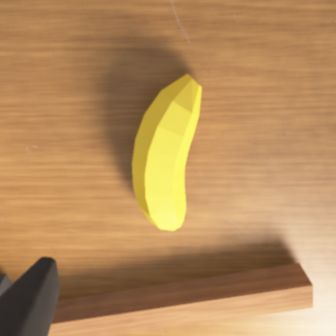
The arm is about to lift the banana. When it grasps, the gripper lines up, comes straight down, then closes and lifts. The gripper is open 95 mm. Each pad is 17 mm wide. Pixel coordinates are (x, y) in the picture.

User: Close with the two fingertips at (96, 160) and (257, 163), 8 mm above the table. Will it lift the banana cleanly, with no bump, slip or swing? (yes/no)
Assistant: yes
